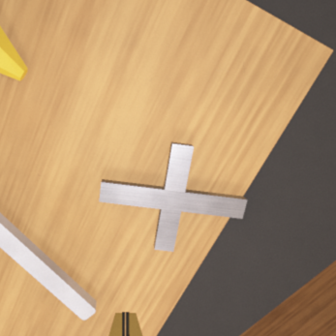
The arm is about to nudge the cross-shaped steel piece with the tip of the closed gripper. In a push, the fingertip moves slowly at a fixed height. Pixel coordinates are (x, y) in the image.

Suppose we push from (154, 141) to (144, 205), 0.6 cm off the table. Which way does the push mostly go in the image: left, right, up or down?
down

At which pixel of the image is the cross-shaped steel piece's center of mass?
(172, 198)

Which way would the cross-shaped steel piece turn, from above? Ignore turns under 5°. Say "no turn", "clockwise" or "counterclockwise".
counterclockwise
